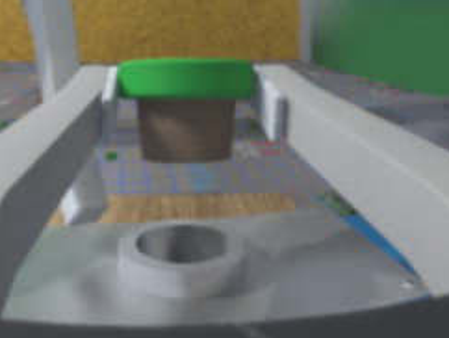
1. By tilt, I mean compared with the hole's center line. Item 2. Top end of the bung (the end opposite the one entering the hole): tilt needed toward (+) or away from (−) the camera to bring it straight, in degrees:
10°
